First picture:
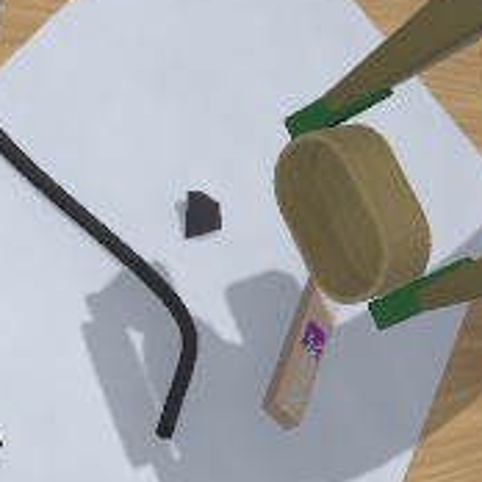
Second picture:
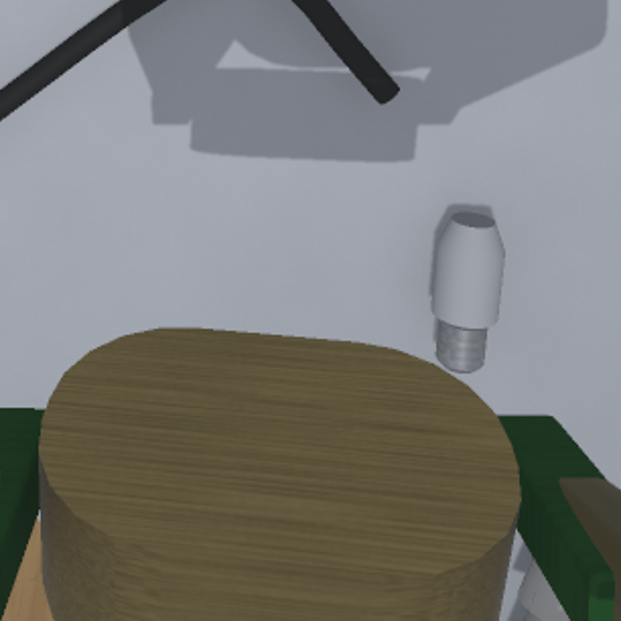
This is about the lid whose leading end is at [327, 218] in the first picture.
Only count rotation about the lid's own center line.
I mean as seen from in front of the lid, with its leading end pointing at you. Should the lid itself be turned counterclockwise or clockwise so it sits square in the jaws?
Clockwise
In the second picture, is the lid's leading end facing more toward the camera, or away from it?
Away
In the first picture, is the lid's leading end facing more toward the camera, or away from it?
Toward
